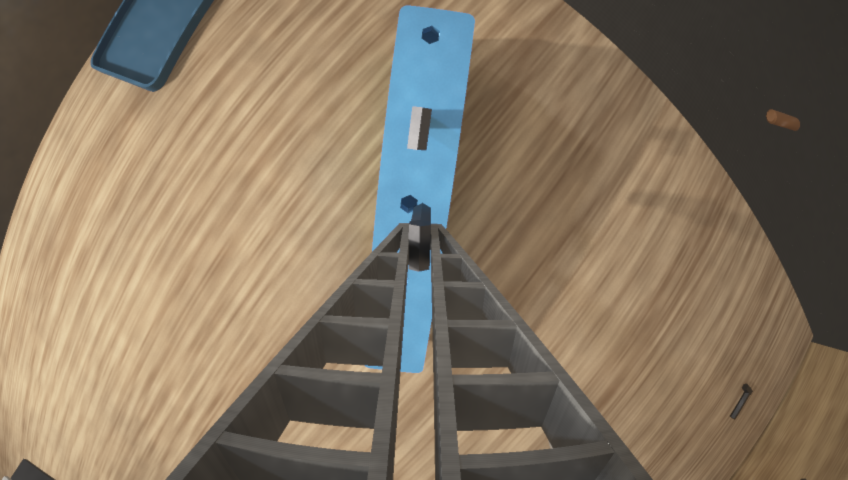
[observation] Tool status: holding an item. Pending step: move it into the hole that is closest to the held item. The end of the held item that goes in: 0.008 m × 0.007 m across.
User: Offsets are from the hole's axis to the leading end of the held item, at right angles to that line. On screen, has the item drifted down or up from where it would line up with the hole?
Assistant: Down
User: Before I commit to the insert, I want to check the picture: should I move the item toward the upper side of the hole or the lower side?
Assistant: Move it toward the upper side in the picture.
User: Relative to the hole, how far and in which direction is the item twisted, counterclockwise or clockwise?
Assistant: It's twisted 6° counterclockwise.
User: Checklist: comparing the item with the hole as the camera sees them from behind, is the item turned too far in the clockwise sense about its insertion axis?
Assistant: No
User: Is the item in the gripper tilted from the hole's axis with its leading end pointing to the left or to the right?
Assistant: right
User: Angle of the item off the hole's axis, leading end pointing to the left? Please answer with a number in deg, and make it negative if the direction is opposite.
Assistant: -3
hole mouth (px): x=409, y=204
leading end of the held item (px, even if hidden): x=422, y=212
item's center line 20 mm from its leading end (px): x=420, y=225
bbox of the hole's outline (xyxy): [400, 195, 418, 213]
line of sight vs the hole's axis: 13 degrees
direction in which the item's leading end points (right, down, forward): [0.04, -0.30, 0.95]
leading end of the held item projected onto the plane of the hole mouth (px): x=421, y=205
